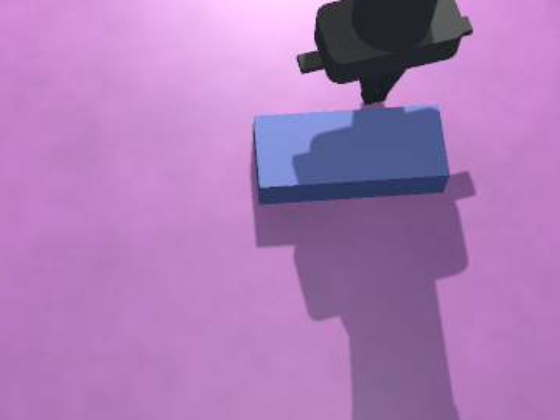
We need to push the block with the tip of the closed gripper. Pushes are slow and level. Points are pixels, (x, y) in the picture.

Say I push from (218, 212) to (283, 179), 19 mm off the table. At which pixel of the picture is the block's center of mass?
(348, 154)

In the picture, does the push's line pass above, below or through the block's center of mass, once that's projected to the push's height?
Through it

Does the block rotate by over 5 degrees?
No.
